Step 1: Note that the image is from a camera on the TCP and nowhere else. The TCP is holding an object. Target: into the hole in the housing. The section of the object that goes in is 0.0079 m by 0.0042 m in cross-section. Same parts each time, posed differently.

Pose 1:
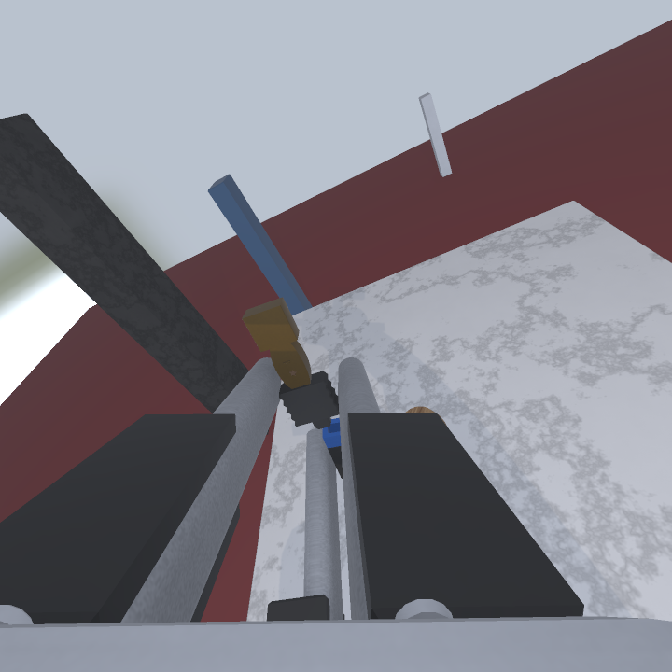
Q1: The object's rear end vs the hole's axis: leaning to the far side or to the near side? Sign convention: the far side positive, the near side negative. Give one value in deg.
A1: 9

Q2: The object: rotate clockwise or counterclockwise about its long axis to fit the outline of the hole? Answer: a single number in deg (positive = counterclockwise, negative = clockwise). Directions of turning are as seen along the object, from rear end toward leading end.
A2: 0
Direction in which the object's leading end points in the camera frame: [0.35, 0.82, 0.45]

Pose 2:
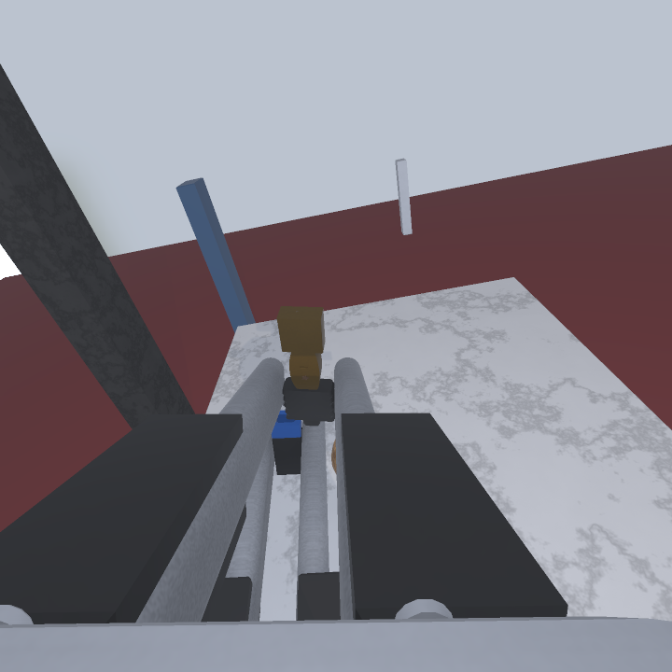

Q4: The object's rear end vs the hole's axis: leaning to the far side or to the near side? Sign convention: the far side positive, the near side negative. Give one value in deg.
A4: -6

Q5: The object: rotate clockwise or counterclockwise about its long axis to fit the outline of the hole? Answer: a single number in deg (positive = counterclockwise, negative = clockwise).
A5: 8
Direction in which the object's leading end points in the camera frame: [0.03, 0.78, 0.63]
